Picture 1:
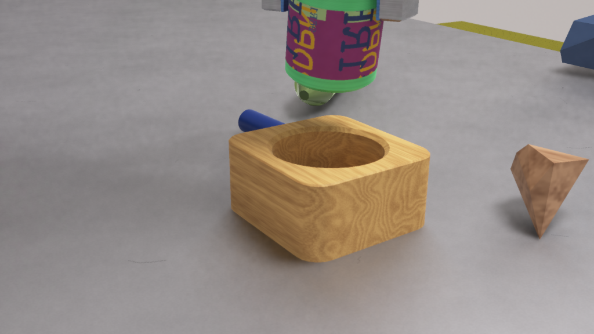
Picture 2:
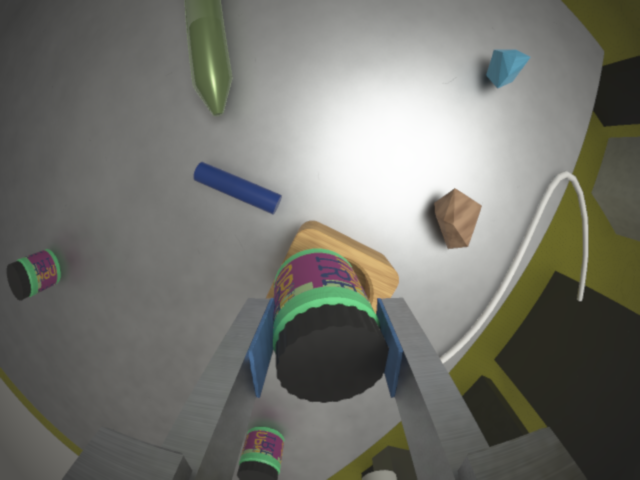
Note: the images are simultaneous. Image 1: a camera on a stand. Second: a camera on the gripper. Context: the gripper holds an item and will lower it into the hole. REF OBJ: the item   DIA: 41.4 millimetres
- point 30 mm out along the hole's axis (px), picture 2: [332, 319]
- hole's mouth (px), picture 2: [331, 296]
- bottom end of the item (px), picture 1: [330, 73]
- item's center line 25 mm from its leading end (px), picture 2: [321, 312]
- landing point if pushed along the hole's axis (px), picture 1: [328, 130]
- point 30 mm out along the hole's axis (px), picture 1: [329, 78]
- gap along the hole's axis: 26.9 mm
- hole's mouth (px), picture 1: [328, 145]

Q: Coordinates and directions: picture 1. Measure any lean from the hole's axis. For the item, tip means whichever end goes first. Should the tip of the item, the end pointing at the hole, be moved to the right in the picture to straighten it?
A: Yes

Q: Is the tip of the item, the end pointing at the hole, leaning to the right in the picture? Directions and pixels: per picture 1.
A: No
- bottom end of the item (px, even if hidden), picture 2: [314, 284]
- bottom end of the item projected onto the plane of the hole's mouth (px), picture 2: [316, 267]

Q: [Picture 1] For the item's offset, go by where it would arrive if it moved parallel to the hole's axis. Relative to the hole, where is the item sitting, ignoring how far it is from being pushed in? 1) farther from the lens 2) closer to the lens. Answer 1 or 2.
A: 1

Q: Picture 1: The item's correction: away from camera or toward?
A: Toward the camera.
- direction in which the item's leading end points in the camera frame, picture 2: [-0.13, -0.36, 0.92]

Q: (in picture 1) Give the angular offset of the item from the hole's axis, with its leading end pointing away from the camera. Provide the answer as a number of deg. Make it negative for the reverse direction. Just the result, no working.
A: 11

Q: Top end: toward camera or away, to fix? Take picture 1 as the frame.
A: away
